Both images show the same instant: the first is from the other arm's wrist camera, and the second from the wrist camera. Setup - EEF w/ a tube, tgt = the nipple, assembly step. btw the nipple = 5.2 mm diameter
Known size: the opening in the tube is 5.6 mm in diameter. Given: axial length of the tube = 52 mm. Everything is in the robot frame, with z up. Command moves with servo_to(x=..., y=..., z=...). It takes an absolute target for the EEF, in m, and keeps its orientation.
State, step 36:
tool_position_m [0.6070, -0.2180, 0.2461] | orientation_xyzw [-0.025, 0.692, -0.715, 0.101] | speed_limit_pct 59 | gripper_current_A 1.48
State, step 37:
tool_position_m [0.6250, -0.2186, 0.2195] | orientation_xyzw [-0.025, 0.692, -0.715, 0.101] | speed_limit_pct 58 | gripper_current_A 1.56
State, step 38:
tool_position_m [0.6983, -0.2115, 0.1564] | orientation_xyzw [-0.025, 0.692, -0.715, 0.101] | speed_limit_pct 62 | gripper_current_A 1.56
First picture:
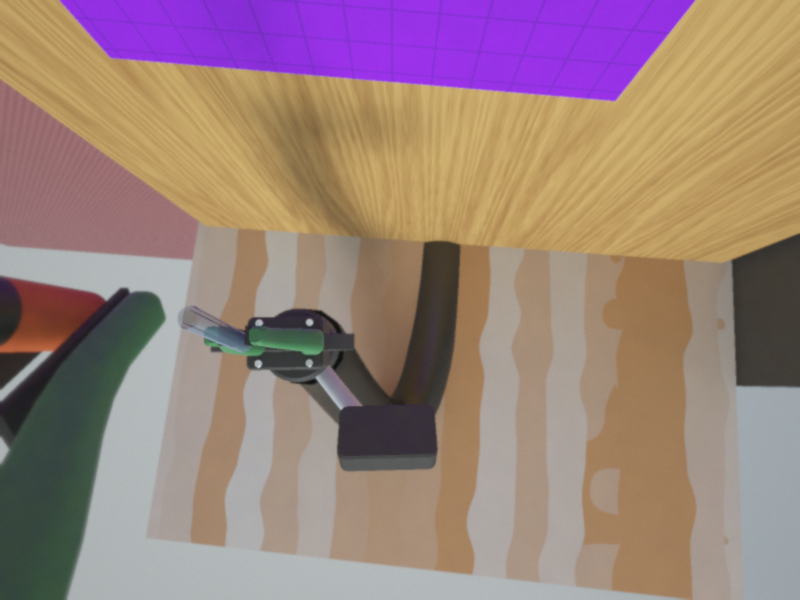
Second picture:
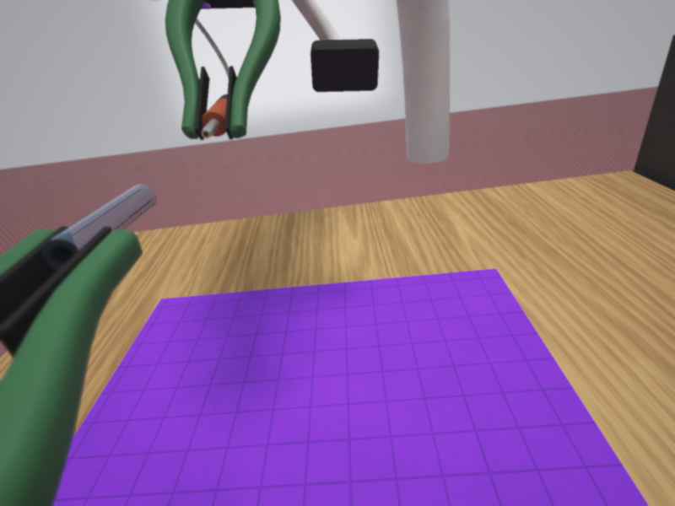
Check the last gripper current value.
1.56 A
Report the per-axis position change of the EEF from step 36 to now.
[0.0913, 0.0065, -0.0897]
